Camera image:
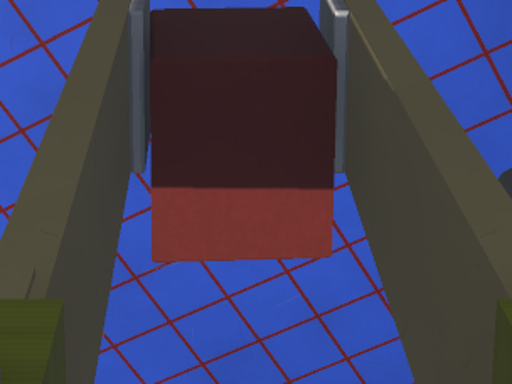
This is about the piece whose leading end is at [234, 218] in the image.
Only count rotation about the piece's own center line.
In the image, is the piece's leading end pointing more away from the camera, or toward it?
away
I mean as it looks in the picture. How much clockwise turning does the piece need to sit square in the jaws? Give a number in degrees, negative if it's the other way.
3
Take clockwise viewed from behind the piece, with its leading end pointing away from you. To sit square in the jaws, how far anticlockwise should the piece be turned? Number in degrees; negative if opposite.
-3
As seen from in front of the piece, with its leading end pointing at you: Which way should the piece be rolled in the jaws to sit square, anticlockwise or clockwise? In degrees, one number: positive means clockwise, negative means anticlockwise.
-3
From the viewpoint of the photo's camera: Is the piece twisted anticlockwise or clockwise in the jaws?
anticlockwise
